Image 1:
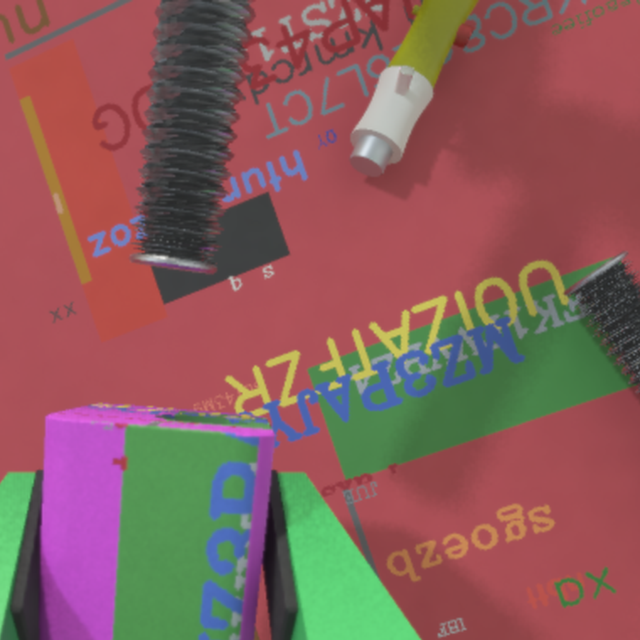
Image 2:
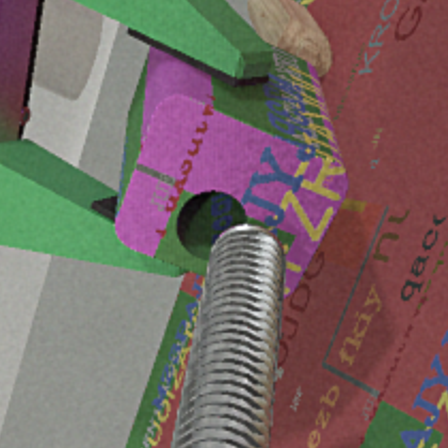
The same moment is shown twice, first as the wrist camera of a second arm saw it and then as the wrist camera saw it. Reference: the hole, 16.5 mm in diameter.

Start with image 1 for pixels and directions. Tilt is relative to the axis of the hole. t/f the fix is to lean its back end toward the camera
false
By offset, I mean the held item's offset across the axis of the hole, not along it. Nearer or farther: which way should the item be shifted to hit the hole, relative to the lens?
Nearer
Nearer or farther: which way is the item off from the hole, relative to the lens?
Farther
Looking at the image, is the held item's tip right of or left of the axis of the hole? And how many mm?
7.0 mm left
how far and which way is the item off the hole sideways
7.0 mm left
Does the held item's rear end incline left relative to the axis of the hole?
No
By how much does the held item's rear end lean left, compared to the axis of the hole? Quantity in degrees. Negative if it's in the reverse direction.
-4
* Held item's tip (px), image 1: (172, 268)
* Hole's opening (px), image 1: (201, 419)
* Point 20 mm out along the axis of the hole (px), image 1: (210, 301)
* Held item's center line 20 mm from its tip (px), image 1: (188, 141)
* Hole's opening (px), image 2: (212, 226)
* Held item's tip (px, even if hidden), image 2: (248, 259)
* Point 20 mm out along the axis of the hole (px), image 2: (214, 269)
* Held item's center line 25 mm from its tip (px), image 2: (238, 327)
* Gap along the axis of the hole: 25.5 mm
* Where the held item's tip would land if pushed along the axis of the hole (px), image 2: (242, 203)
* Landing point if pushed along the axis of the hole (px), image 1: (162, 414)
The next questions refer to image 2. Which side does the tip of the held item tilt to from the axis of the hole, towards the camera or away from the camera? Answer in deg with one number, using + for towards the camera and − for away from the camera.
1
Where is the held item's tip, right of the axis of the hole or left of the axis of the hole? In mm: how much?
7.3 mm right
